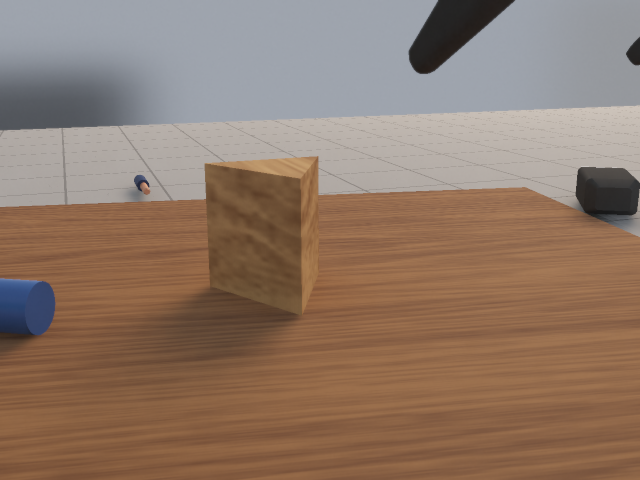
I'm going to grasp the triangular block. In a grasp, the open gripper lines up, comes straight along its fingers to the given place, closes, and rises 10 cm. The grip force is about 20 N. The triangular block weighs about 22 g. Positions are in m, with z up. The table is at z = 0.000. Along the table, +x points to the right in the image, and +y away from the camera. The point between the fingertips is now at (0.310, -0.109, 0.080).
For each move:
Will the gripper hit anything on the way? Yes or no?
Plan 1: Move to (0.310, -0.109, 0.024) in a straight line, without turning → No
